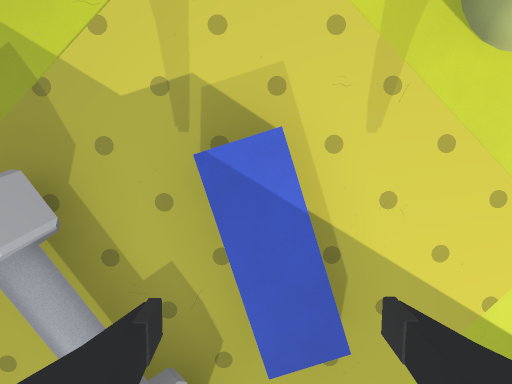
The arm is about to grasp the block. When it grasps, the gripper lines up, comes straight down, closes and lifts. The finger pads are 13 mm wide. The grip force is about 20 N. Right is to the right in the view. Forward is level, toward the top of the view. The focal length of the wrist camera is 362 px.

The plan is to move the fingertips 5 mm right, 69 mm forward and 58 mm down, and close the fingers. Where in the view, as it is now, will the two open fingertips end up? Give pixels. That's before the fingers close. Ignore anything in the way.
(193, 145) and (357, 146)

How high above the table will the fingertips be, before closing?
4 mm

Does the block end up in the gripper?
Yes

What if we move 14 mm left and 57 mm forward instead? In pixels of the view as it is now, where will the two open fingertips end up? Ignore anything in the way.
(121, 175) and (352, 176)

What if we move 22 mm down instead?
(173, 295) and (364, 294)

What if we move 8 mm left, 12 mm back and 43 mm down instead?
(167, 301) and (336, 300)
